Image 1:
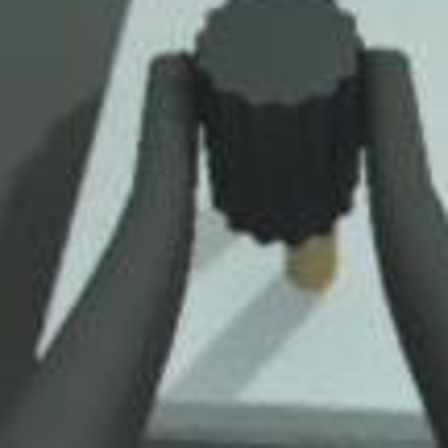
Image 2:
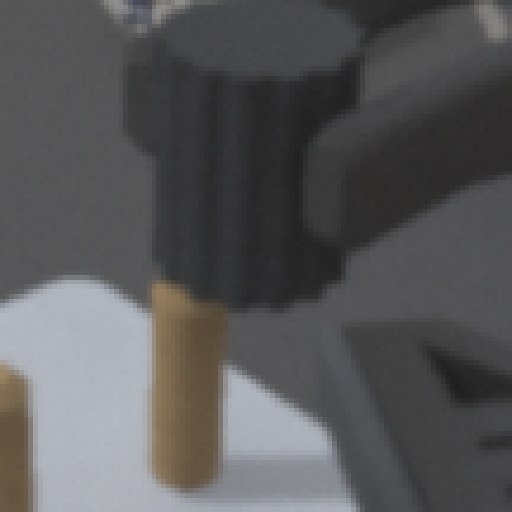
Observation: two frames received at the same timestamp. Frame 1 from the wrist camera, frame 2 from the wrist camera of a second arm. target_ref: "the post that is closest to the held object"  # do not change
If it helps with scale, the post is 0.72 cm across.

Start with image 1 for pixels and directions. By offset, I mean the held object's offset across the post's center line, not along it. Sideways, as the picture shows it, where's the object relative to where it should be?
Too far left
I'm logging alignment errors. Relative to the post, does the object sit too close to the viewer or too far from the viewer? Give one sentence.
It sits too close to the viewer.
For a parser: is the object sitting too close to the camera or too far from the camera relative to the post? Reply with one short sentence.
It is too close to the camera.
